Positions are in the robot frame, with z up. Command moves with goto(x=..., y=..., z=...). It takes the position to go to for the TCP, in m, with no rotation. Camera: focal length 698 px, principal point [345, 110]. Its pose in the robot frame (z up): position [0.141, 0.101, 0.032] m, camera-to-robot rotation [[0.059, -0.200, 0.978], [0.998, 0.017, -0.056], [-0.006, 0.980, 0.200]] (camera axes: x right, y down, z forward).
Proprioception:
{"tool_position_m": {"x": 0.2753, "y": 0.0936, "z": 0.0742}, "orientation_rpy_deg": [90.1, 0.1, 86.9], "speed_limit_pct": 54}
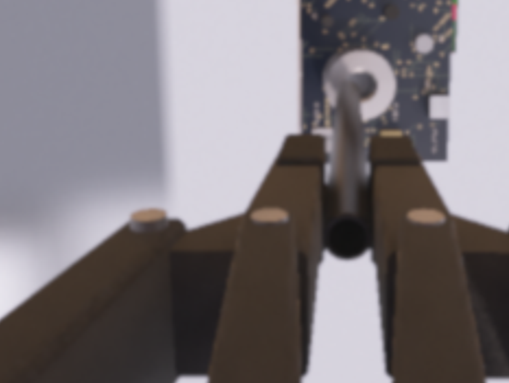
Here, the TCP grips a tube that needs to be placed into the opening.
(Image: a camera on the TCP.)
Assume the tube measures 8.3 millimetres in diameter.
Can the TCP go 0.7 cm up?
goto(x=0.2753, y=0.0936, z=0.0812)

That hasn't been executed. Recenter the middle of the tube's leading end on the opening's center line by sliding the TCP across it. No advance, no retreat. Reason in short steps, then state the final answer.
Now at {"x": 0.2753, "y": 0.0936, "z": 0.0742}
Move by {"x": 0.0008, "y": 0.0047, "z": -0.0018}
x: 0.2753 + 0.0008 = 0.2761
y: 0.0936 + 0.0047 = 0.0983
z: 0.0742 - 0.0018 = 0.0724
=> goto(x=0.2761, y=0.0983, z=0.0724)
